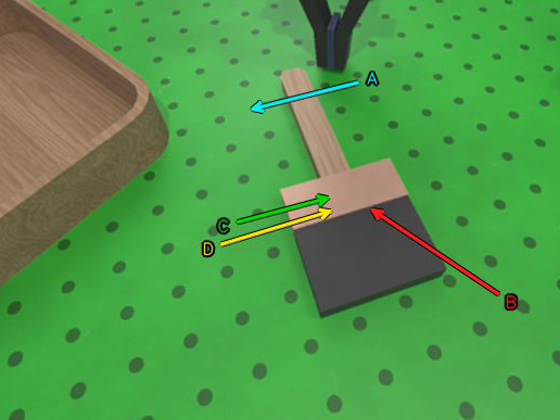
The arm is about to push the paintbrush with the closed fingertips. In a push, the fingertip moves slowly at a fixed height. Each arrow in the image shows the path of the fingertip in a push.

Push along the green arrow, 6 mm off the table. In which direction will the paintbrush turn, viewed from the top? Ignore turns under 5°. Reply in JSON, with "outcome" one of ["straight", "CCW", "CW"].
{"outcome": "straight"}
